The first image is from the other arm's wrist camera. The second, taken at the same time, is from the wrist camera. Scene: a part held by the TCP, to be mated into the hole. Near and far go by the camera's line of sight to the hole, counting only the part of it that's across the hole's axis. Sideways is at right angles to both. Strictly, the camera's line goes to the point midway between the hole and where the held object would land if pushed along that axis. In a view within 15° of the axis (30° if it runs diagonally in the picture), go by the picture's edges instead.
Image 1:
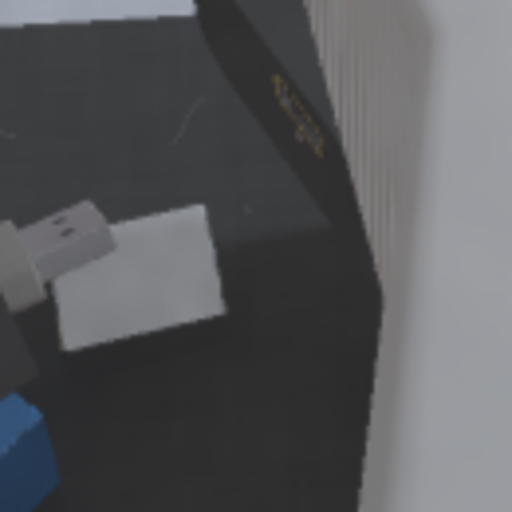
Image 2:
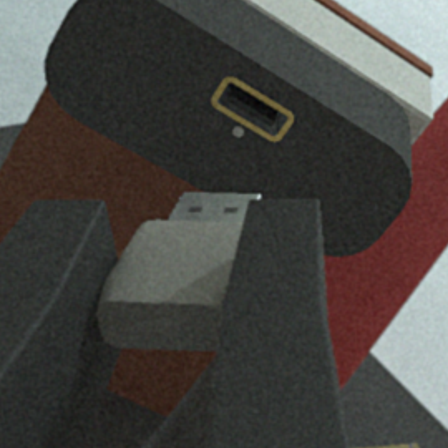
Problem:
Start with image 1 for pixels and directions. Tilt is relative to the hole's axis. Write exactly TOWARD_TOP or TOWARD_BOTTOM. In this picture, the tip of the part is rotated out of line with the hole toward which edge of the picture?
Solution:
TOWARD_BOTTOM

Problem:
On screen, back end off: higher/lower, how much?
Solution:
Higher, 5°

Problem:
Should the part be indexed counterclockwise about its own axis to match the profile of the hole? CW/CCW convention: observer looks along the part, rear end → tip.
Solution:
No

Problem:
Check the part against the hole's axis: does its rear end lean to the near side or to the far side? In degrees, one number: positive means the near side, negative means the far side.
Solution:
-3

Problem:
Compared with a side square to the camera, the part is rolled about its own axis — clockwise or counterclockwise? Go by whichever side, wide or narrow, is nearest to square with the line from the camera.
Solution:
Clockwise
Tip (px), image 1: (103, 223)
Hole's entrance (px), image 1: (299, 115)
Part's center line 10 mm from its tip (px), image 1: (40, 252)
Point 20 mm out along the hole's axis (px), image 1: (187, 177)
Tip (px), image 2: (223, 205)
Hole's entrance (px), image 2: (252, 109)
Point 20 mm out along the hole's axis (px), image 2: (237, 160)
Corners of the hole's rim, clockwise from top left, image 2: (229, 80), (289, 117), (275, 137), (215, 102)
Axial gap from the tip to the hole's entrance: 34.4 mm
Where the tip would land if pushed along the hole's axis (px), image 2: (252, 109)
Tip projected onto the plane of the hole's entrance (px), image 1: (299, 115)

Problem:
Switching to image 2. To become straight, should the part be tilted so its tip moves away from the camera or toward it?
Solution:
It should be tilted so its tip moves toward the camera.

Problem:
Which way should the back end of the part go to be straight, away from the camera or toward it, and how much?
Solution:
Away from the camera, 2 degrees.
